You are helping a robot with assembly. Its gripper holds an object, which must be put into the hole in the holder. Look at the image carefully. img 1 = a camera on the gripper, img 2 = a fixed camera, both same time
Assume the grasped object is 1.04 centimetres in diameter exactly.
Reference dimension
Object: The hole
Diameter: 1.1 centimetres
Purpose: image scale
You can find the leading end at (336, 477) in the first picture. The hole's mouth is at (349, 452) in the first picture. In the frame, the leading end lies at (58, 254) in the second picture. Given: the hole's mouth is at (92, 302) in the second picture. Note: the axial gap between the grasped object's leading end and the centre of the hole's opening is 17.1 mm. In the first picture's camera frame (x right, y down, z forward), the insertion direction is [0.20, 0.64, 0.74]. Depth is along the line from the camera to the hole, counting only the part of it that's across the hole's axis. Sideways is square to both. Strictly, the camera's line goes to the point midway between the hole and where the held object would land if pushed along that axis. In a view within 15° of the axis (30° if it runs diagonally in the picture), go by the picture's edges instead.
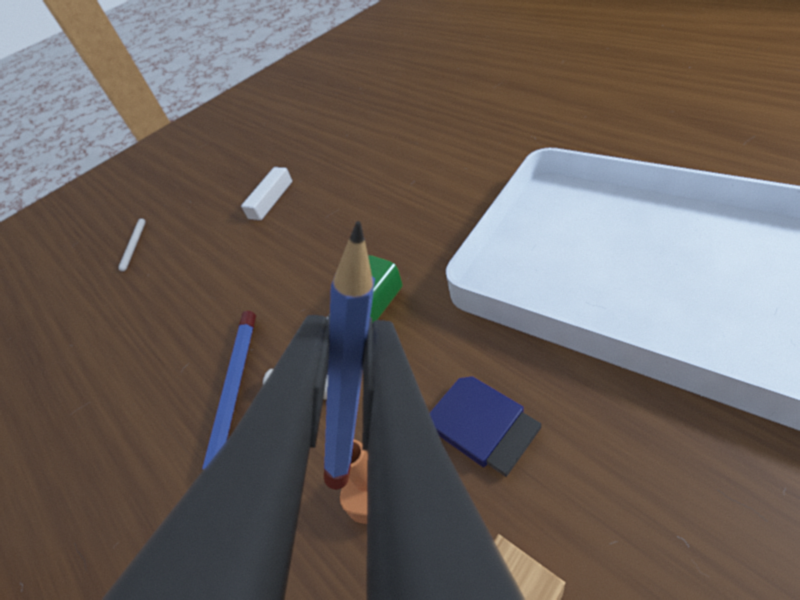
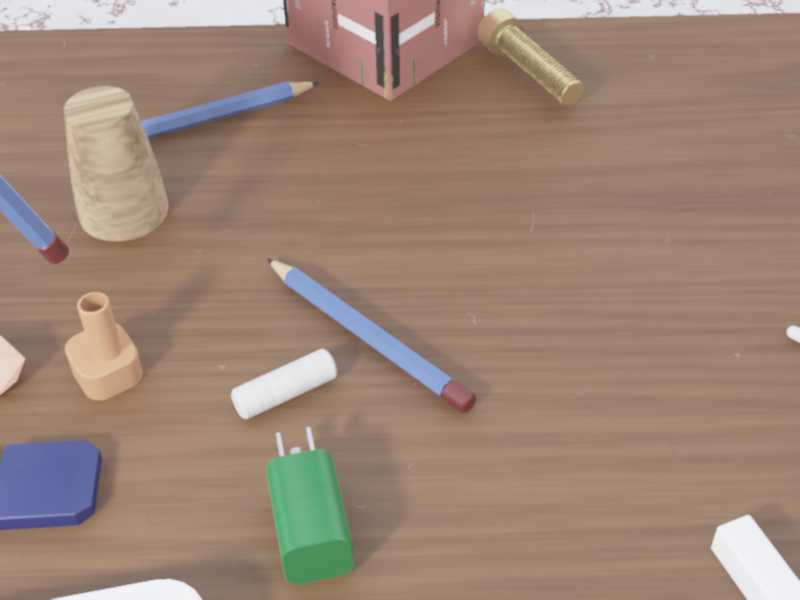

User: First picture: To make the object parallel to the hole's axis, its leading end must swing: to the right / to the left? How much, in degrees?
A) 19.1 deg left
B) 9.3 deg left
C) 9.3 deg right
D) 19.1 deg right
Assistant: D
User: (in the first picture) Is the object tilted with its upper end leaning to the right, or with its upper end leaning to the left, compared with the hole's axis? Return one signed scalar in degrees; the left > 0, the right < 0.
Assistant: -19.1
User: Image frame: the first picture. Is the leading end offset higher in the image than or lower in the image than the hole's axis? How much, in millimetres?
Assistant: Lower, 18.0 mm
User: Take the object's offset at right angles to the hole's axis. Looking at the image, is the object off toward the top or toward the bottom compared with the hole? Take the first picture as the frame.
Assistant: It's off toward the bottom of the image.
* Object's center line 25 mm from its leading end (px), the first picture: (338, 451)
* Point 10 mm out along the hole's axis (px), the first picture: (343, 443)
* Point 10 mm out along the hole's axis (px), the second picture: (88, 286)
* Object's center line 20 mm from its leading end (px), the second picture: (35, 229)
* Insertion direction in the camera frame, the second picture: [0.01, 0.69, 0.72]
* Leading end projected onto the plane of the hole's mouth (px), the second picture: (67, 282)
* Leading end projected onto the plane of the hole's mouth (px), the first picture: (348, 492)
